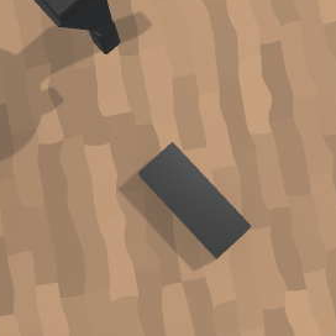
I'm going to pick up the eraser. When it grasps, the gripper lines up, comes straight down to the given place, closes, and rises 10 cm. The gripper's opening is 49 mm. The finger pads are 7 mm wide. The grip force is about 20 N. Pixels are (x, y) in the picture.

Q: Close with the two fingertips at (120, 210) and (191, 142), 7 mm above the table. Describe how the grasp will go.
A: It's held firmly, and lifts cleanly.
